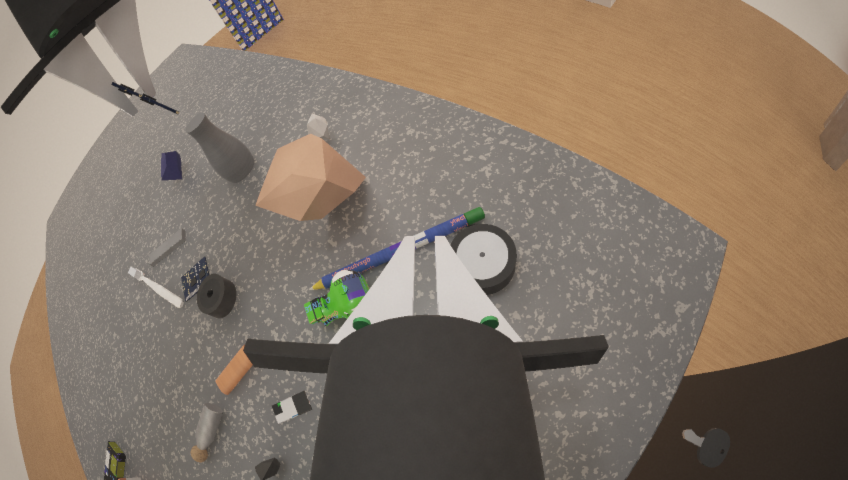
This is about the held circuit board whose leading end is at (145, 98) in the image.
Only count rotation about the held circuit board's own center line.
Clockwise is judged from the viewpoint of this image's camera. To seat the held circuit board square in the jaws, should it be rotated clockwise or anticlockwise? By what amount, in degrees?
24 degrees clockwise

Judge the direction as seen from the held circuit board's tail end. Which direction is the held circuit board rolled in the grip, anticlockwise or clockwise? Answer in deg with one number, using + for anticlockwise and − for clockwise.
-24
